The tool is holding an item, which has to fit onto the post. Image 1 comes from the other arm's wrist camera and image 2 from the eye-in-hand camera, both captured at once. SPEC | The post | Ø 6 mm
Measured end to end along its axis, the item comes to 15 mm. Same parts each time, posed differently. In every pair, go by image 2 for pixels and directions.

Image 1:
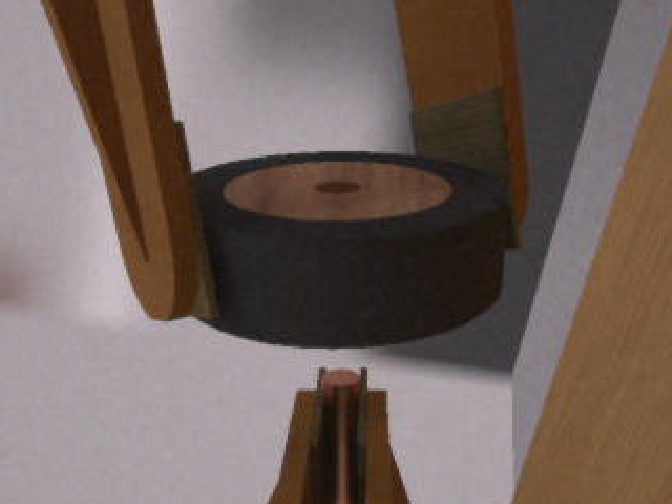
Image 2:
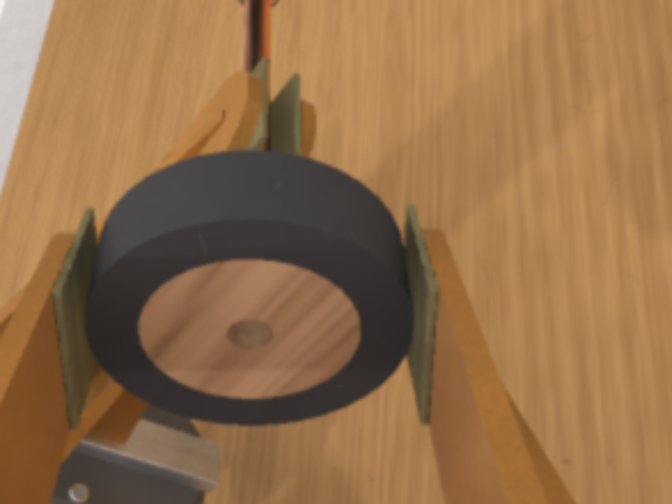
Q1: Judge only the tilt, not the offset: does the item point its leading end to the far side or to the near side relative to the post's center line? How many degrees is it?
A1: 0.0 deg
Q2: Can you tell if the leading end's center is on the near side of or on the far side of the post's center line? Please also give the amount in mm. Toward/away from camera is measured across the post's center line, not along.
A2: 0.0 mm
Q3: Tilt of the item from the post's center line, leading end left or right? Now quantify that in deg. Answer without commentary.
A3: 0.0 deg
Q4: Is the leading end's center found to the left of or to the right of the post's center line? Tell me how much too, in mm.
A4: 0.0 mm
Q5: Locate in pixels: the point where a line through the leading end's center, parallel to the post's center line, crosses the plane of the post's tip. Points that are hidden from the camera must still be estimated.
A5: (253, 191)
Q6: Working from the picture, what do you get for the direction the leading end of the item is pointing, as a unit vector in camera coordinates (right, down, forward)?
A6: [-0.01, -0.65, 0.76]

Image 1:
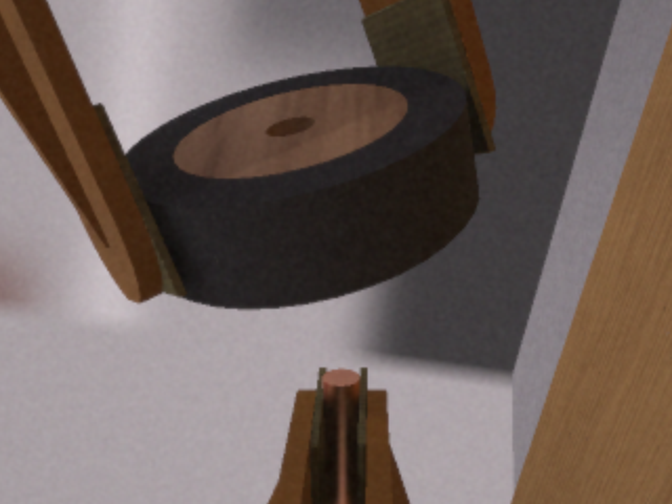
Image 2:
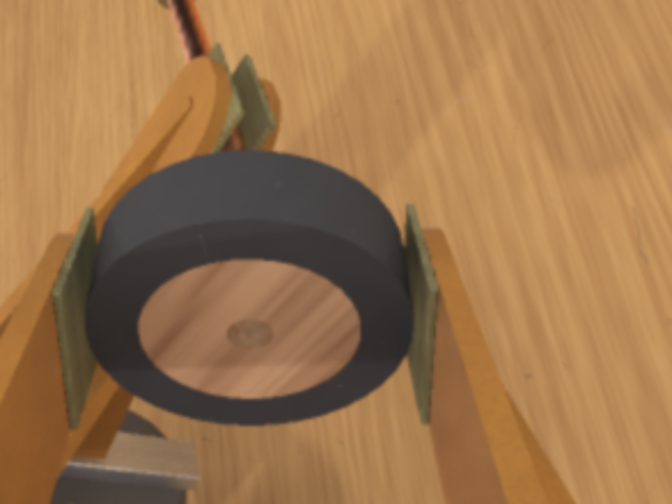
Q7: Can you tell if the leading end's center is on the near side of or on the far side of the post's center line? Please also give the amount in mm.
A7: Near side, 2.4 mm
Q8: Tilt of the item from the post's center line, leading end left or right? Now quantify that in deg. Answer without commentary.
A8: Right, 14.1 deg
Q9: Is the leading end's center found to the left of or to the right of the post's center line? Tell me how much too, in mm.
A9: Left, 2.7 mm
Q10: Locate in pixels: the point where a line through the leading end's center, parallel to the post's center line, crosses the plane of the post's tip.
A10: (219, 160)
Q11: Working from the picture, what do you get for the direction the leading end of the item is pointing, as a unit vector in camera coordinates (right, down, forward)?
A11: [-0.01, -0.65, 0.76]

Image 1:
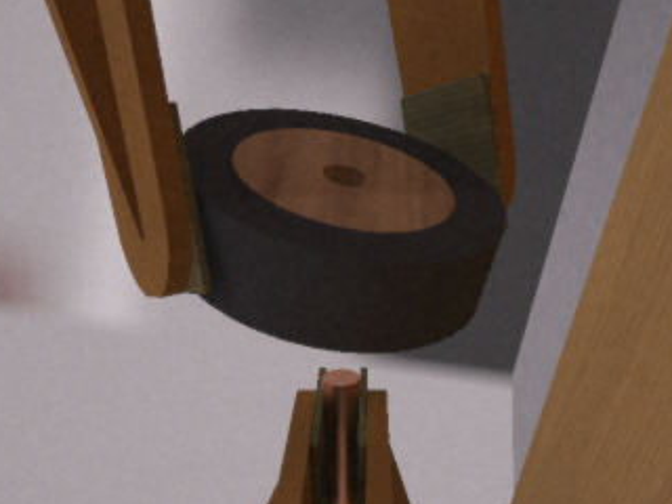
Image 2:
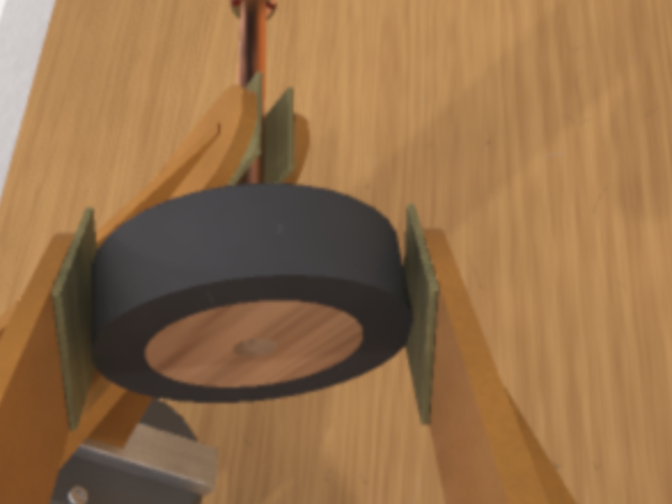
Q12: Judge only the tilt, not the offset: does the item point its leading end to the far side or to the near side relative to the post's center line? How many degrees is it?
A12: Near side, 14.9 deg
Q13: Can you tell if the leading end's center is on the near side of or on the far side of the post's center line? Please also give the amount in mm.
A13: Near side, 4.8 mm
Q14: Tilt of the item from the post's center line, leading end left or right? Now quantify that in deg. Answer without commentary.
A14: Left, 6.3 deg
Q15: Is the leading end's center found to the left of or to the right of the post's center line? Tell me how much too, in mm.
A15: Right, 0.2 mm
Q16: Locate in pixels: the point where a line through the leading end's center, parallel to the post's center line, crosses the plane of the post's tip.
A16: (249, 184)
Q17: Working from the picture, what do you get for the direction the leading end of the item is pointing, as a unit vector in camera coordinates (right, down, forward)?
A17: [-0.11, -0.82, 0.56]

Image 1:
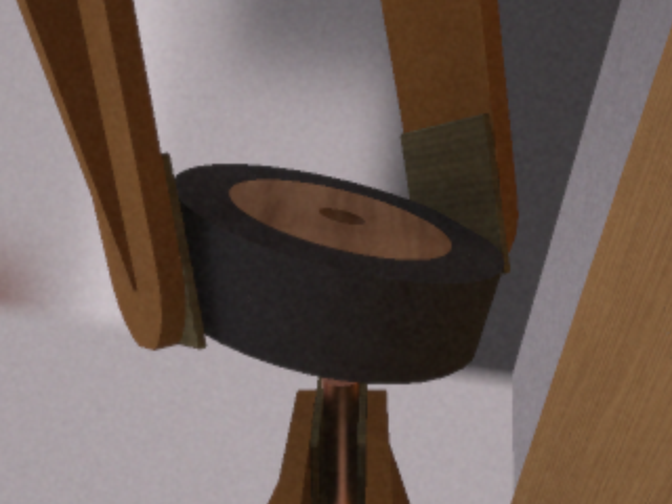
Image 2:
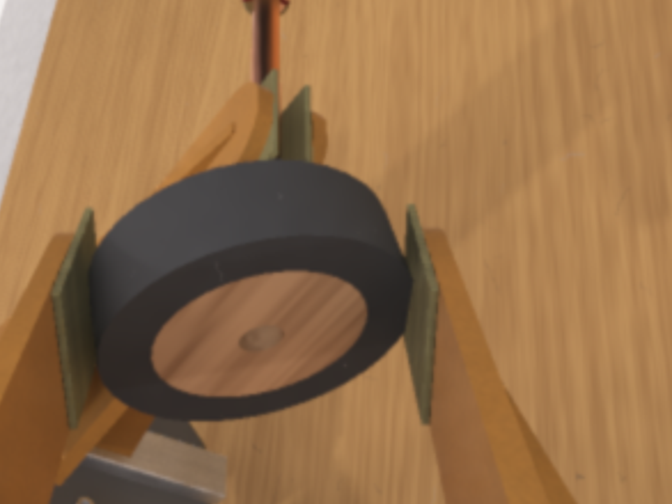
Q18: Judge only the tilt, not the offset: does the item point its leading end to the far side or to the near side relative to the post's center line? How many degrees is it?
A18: Near side, 5.7 deg
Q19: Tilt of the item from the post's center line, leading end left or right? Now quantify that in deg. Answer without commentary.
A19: Left, 13.3 deg
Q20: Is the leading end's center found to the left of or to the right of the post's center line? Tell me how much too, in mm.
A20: Left, 3.5 mm
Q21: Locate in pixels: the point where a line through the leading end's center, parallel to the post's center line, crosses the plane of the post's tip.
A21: (243, 205)
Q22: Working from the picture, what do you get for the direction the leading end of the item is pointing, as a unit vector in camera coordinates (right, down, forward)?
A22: [-0.24, -0.71, 0.67]

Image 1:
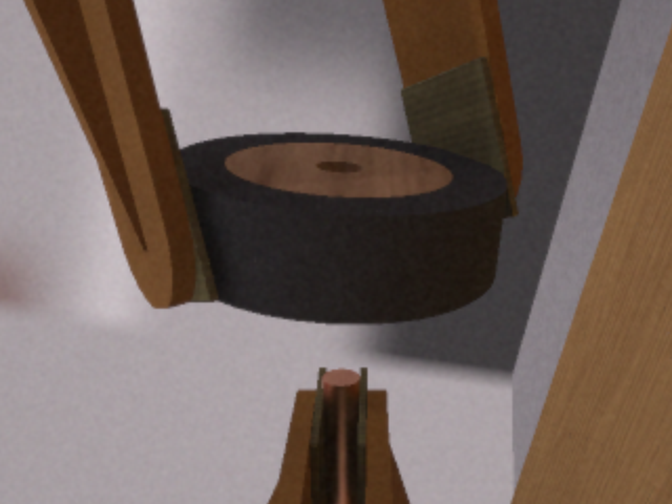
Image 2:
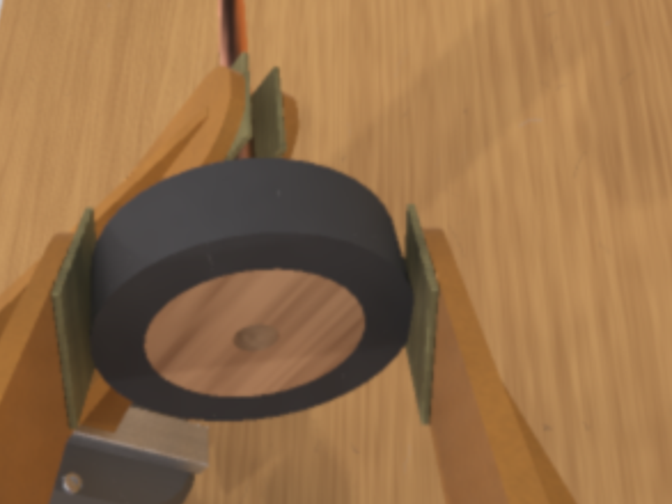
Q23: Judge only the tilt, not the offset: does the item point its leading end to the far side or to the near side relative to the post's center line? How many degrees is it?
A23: Near side, 2.1 deg
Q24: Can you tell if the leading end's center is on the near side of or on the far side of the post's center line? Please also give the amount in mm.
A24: Near side, 2.0 mm
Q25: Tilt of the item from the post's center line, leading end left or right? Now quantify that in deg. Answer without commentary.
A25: Left, 3.5 deg
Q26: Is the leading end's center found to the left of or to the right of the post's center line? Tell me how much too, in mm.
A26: Right, 0.3 mm
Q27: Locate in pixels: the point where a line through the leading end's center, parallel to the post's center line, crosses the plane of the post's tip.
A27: (241, 178)
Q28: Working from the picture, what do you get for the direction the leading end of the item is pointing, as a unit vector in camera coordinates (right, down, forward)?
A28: [-0.13, -0.70, 0.71]

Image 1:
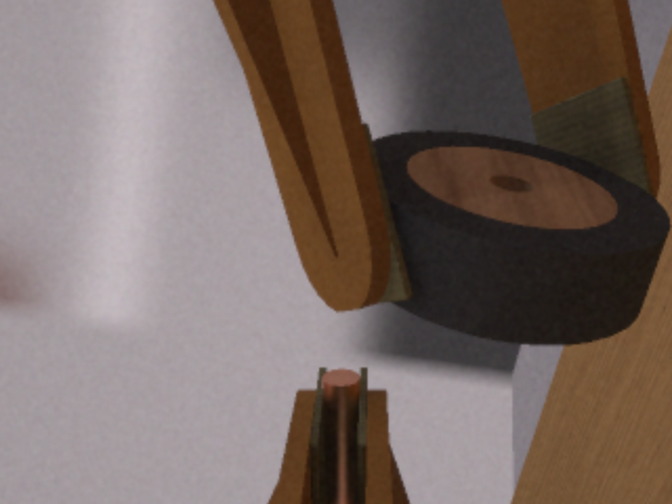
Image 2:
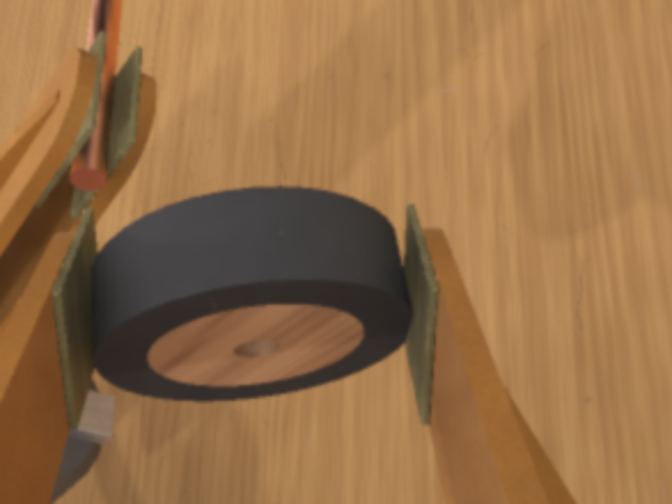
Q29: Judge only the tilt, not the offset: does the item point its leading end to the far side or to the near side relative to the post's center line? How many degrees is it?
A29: Near side, 9.5 deg
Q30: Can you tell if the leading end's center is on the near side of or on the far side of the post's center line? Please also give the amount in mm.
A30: Far side, 1.7 mm
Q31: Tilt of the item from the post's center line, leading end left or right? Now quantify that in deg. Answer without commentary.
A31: Left, 5.4 deg
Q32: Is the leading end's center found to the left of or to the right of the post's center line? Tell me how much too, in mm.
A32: Right, 26.2 mm
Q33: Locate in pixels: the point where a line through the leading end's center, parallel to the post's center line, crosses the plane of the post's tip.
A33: (243, 190)
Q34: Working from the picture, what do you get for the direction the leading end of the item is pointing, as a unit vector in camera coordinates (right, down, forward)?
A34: [-0.13, -0.83, 0.54]
